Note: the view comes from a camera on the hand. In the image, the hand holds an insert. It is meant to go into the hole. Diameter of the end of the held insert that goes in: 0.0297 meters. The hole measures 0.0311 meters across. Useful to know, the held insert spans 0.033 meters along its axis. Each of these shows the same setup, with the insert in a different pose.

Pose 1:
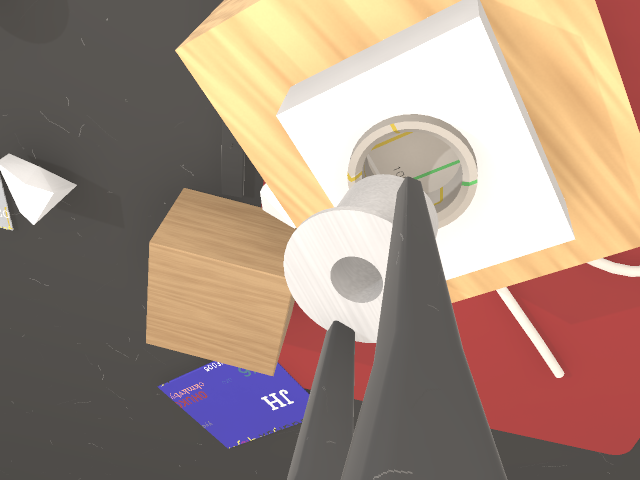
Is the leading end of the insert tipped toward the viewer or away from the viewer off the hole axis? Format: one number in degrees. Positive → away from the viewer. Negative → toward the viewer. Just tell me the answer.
5

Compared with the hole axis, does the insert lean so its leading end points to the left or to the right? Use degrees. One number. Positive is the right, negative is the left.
10
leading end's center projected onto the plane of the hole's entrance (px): (392, 194)

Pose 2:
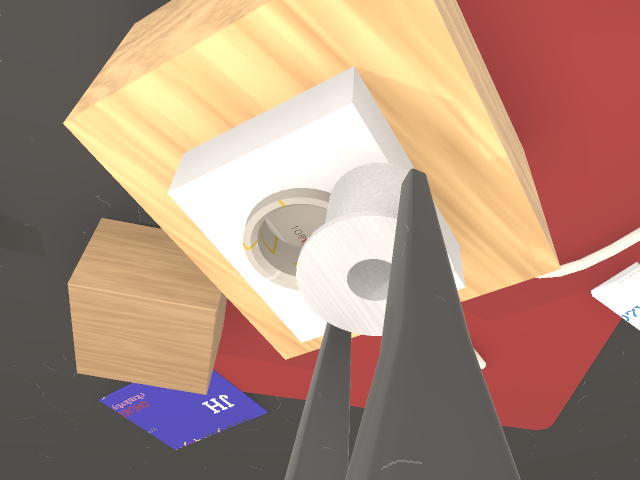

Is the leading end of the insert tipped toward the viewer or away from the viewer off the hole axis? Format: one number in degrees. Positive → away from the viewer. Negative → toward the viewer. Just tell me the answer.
3

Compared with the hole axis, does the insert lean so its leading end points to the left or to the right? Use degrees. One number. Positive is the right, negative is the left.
3
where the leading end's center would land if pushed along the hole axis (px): (379, 201)

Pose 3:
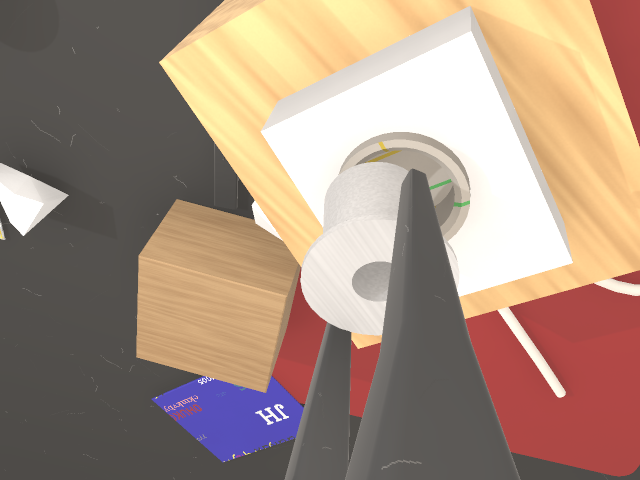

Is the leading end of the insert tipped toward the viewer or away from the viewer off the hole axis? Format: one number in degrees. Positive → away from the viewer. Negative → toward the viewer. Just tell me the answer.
-3

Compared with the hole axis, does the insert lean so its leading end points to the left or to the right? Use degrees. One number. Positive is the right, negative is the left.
-9
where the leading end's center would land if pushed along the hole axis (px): (376, 198)

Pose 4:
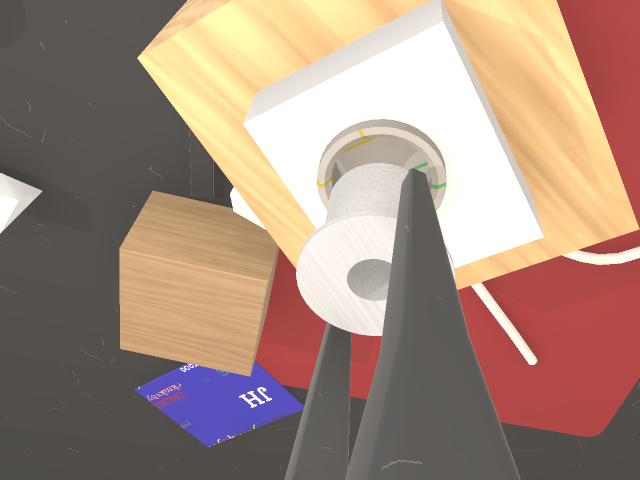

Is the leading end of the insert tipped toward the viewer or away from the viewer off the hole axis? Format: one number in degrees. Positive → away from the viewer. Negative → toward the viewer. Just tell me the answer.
0

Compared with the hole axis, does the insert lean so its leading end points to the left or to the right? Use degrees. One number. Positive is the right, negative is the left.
0
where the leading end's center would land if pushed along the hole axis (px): (380, 184)

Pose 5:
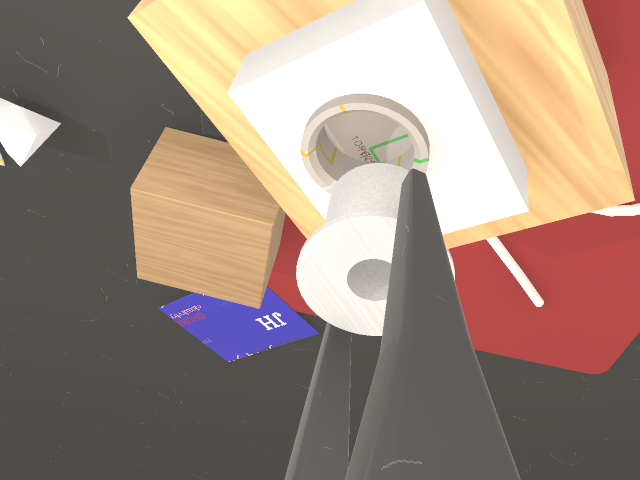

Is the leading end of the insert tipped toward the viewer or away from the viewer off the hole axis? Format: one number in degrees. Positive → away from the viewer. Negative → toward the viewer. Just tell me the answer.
9

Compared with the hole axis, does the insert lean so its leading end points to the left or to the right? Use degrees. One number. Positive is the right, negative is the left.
-3
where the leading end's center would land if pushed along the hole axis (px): (386, 168)

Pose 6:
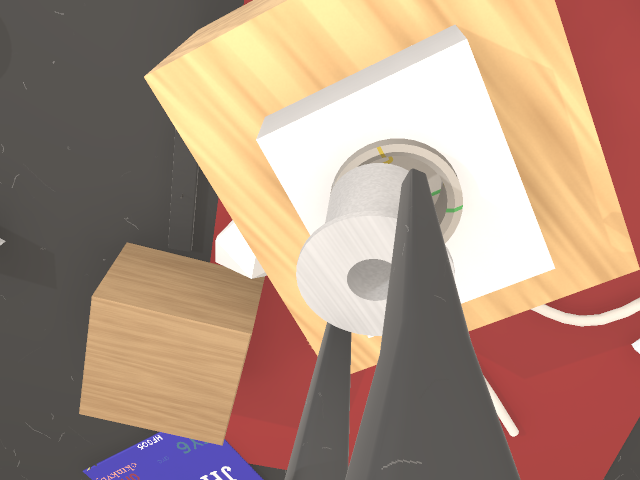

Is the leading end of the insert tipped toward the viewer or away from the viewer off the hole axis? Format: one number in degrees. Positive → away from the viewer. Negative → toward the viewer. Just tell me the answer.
-9

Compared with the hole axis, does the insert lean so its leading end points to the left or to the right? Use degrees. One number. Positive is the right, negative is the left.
5
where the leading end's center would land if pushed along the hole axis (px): (378, 201)

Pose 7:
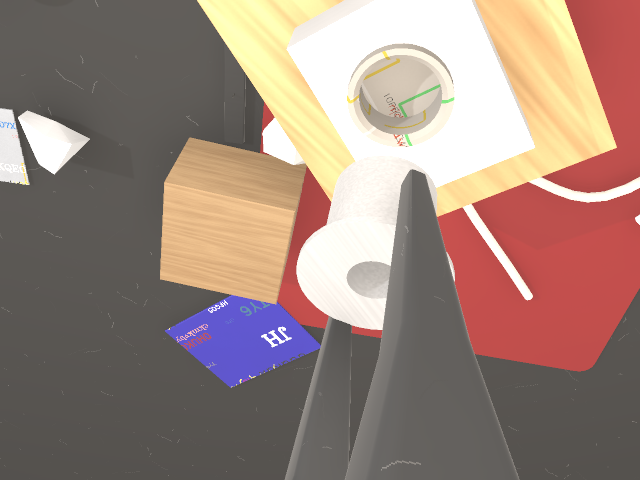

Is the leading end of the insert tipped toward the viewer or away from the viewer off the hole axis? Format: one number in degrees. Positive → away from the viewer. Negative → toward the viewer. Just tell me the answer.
-7

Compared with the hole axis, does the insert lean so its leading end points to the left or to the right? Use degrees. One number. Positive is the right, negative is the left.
3
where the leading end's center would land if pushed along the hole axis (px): (390, 96)

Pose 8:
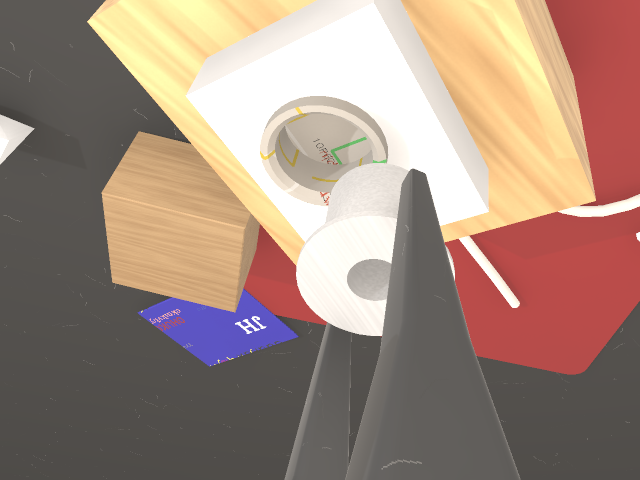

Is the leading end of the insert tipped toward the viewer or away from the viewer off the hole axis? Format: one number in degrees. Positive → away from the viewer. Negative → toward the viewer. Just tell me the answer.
9

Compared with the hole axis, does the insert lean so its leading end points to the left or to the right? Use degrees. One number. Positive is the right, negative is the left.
-2
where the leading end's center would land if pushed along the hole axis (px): (384, 173)
